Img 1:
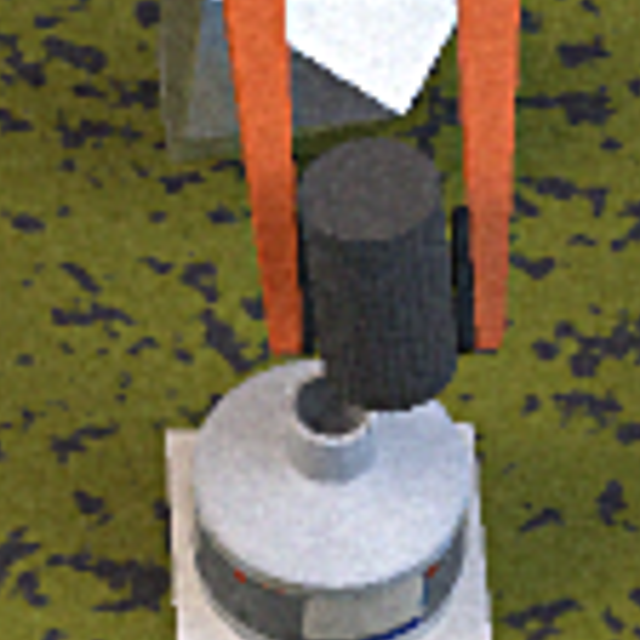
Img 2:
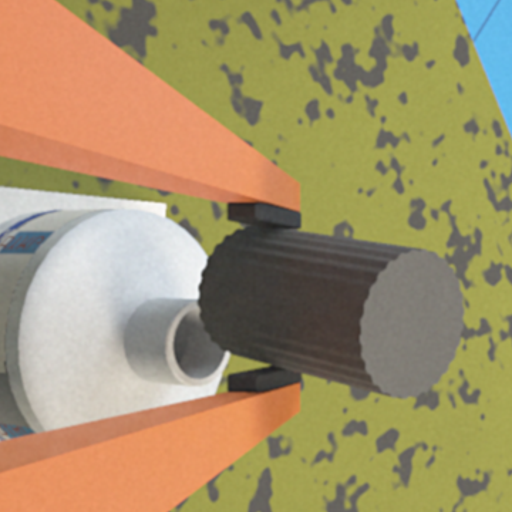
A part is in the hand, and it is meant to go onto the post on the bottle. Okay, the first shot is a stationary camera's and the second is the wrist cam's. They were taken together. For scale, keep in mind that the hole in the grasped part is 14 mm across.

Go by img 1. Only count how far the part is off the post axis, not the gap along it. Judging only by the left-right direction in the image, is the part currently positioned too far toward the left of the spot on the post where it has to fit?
No

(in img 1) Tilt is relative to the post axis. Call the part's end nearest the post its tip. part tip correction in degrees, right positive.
-7

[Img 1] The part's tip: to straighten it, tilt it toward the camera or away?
Away, by 6°.

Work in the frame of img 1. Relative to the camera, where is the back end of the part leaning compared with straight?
Away from the camera
